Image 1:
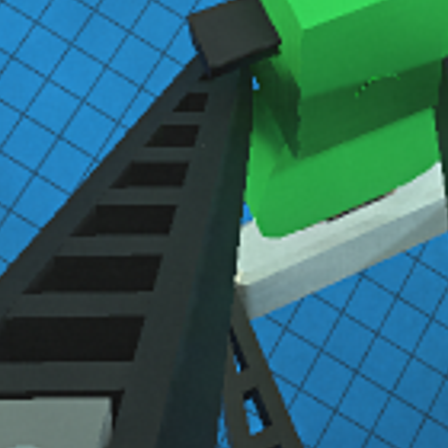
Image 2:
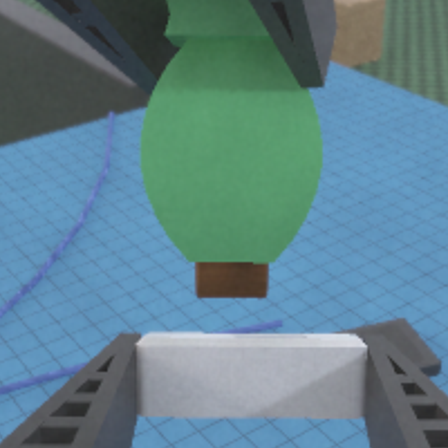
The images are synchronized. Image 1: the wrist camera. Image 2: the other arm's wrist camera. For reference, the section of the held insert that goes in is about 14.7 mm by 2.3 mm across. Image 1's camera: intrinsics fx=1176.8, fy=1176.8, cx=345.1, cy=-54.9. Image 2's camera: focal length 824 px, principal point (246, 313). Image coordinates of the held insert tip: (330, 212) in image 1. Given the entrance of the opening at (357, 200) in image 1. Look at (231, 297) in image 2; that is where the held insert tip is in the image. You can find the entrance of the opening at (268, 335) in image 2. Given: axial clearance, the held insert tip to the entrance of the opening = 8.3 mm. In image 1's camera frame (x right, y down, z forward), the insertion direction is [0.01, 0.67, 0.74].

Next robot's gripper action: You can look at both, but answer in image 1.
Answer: Tilt the held insert's rear end 3° to the left and 6° further from the camera, pivoting on its leading end. Shift the held insert 5 mm to the right and 7 mm further from the camera. Then slide it straight in.
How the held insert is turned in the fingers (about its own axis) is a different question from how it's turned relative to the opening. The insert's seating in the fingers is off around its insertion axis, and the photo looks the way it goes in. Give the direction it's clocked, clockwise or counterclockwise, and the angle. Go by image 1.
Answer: counterclockwise, 25°
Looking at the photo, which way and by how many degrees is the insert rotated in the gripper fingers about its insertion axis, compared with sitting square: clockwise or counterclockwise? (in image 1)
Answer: counterclockwise, 25°
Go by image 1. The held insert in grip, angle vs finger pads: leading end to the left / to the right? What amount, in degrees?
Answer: left, 3°
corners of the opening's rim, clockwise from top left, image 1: (315, 209), (390, 177), (398, 191), (323, 224)
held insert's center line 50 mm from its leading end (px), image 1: (341, 72)
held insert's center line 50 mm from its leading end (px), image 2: (232, 37)
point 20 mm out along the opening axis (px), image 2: (269, 239)
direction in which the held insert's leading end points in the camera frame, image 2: [-0.01, 0.98, 0.20]
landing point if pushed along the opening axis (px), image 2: (231, 338)
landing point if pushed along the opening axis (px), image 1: (330, 234)
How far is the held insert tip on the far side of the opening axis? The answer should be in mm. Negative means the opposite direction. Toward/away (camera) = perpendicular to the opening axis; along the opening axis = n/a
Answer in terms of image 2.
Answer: -4
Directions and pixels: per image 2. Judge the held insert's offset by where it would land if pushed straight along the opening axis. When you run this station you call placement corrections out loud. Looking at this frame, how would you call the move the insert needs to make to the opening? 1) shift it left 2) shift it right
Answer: 2
